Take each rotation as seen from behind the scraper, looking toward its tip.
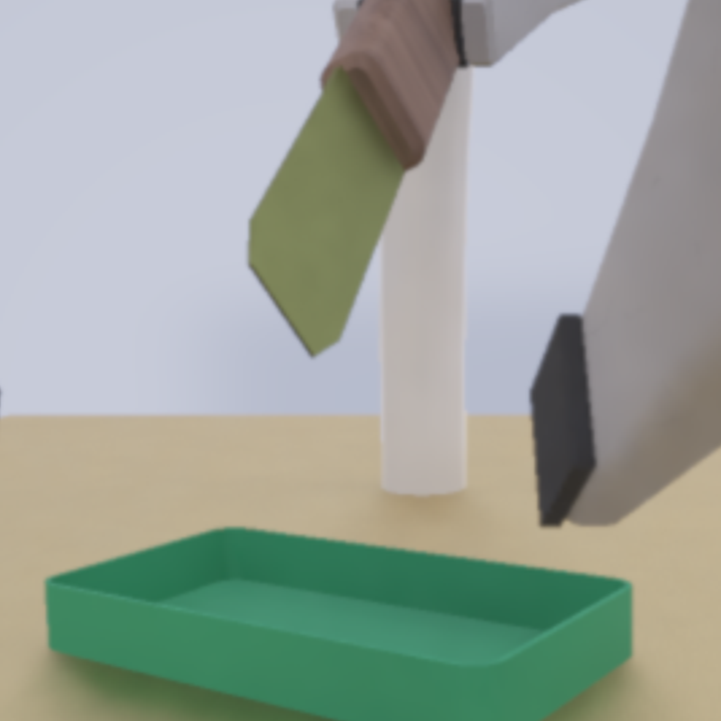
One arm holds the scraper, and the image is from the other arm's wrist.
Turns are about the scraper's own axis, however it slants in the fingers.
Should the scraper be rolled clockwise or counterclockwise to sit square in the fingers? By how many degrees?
23° counterclockwise
